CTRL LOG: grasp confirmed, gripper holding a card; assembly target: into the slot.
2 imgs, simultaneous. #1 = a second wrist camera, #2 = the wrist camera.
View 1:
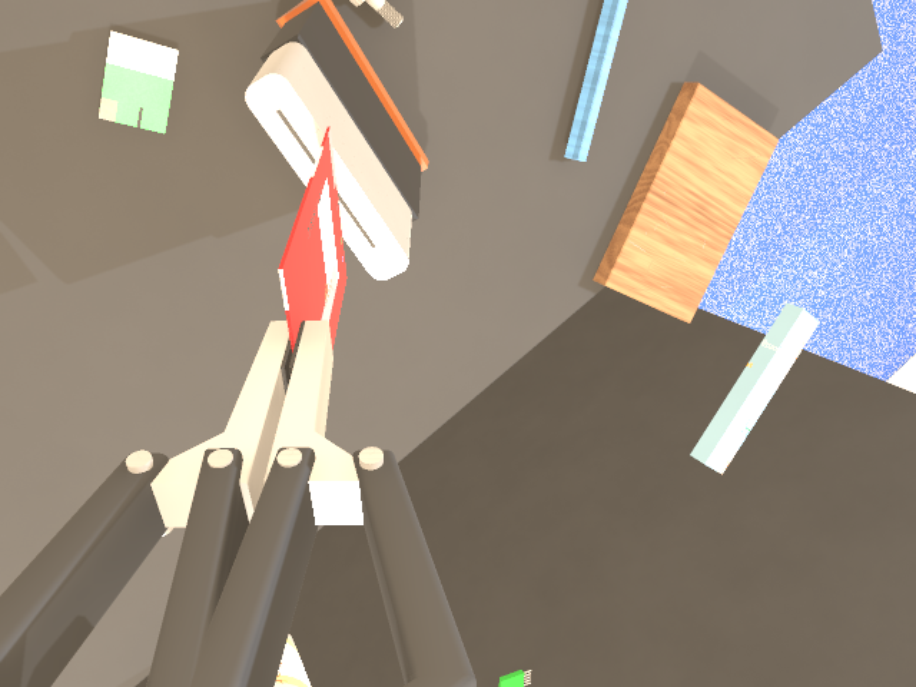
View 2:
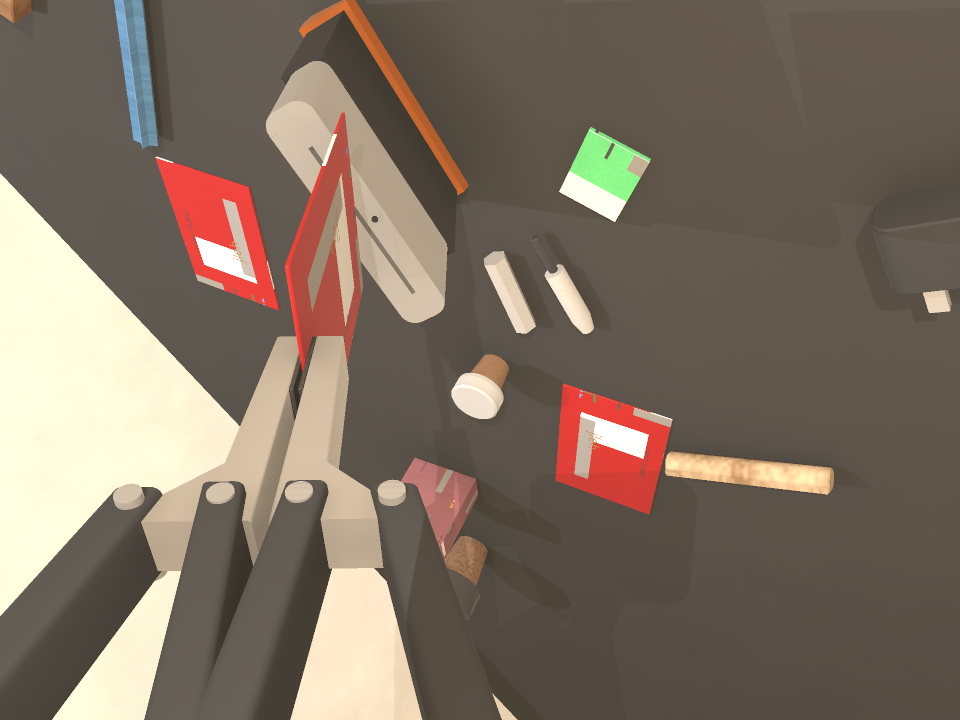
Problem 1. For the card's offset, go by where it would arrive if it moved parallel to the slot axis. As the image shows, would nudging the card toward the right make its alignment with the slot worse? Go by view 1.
Yes
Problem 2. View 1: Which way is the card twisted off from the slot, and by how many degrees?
Clockwise, 29°
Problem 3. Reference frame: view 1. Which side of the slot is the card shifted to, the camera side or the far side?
The far side, 6 mm.
